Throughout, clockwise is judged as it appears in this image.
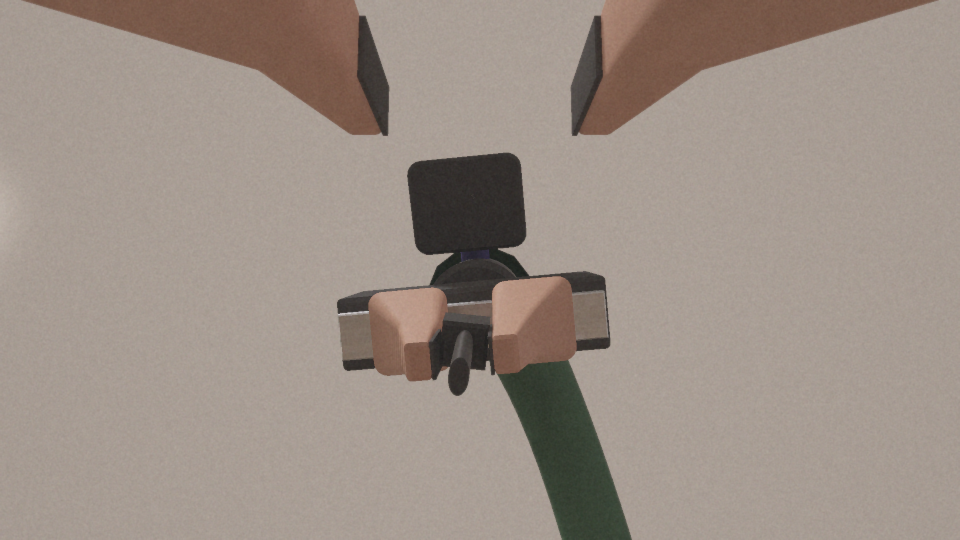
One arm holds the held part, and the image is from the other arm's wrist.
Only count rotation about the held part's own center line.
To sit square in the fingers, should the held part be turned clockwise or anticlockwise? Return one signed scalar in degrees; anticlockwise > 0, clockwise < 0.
11
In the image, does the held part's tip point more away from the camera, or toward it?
Toward
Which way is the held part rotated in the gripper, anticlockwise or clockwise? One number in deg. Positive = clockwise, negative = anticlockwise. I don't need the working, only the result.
11
